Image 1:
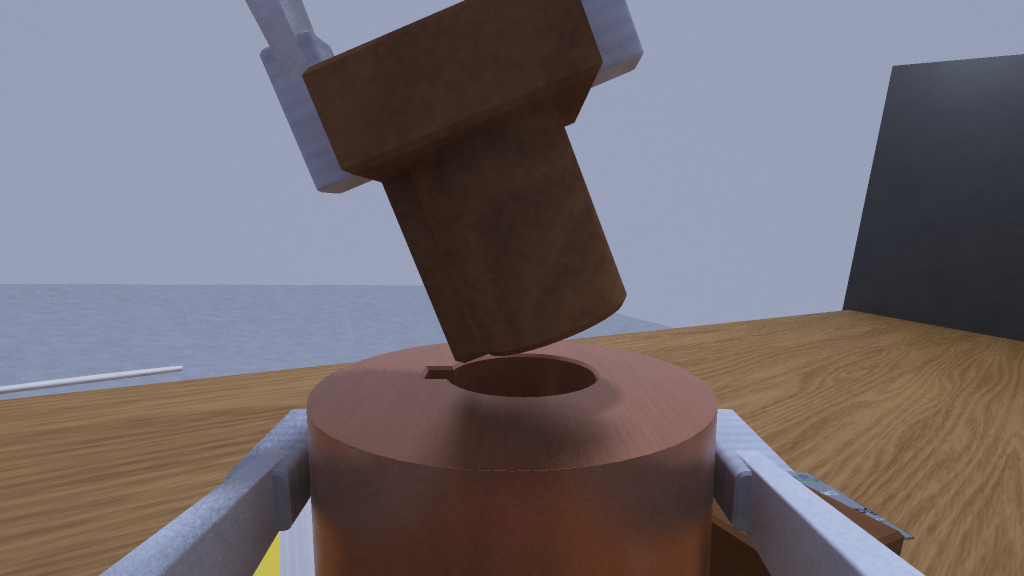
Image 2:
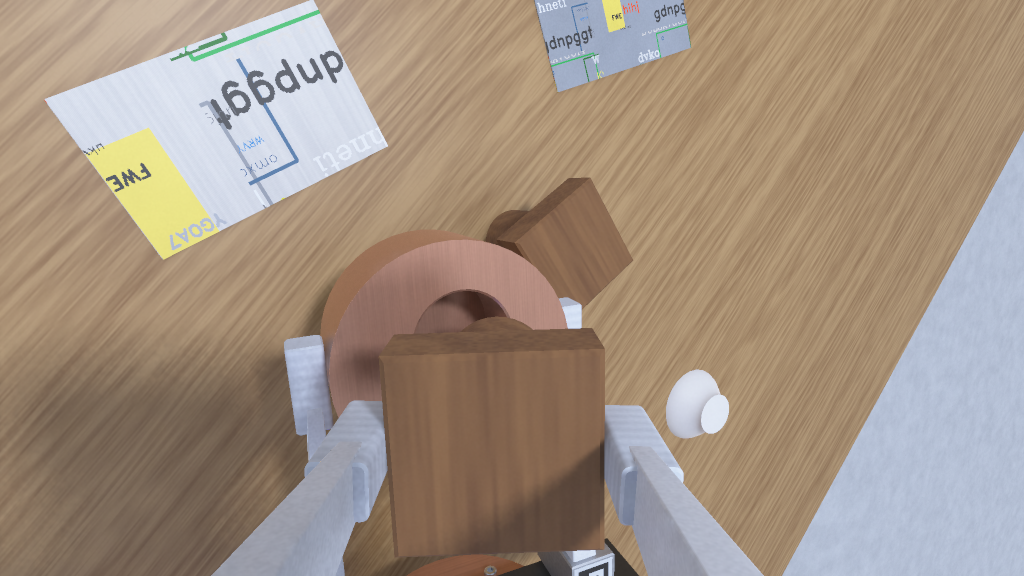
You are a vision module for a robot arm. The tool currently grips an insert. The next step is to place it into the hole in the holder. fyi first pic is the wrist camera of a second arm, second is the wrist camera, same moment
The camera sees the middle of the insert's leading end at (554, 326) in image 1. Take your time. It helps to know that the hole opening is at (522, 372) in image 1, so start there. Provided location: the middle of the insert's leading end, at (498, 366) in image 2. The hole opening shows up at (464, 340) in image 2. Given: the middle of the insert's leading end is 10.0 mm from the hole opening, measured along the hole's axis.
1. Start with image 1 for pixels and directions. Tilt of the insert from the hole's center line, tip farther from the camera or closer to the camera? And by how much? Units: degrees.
0 degrees

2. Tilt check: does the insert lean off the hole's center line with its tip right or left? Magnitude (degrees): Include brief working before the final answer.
Tip at (554, 326)
30 mm back along its center line: (492, 167)
If it were straight, that would be at (556, 154)
The difference has a component of 63.6 px left
At about 5.79 px/mm, that's 63.6 / 5.79 = 11.0 mm
Its tail end leans asin(11.0 / 30) = 22° that way, so its tip points right
Answer: Right, 22 degrees

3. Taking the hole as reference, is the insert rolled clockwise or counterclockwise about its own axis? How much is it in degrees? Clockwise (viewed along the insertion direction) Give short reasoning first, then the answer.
Across its tip, its midline runs from (477, 355) to (633, 296)
Matched to the hole, that would run from (477, 355) to (632, 296)
So it's rolled about 1° clockwise
Answer: Clockwise, 1 degree

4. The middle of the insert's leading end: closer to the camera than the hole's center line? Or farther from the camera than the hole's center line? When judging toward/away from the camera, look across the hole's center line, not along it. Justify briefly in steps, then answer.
Image 1: tip at (554, 326), hole at (522, 372)
Image 2: tip at (498, 366), hole at (464, 340)
Let g be the gap along the axis, d the offset away from image 1's camera, and s the offset to the right in image 1
s ≈ 6.0 mm
In image 1 it looks 8.2 mm out along the axis: 0.96 g + 0.28 d - 0.01 s = 8.2
In image 2 it looks 11.1 mm out along the axis: 0.4 g - 0.65 d + 0.65 s = 11.1
Solving: g = 10.0 mm, d = -4.9 mm
Answer: Closer

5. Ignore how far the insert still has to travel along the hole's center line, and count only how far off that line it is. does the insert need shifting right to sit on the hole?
no
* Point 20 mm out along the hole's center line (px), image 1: (522, 267)
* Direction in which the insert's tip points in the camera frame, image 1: [0.37, 0.93, 0.10]
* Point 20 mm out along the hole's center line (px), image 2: (489, 362)
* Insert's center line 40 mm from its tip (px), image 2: (496, 434)
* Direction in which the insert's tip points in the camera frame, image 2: [-0.02, -0.19, 0.98]
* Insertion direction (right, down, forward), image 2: [-0.38, -0.17, 0.91]
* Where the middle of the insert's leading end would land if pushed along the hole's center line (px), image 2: (485, 355)
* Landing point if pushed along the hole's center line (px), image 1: (554, 380)

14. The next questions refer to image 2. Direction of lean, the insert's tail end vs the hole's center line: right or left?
Left

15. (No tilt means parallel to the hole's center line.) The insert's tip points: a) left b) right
b
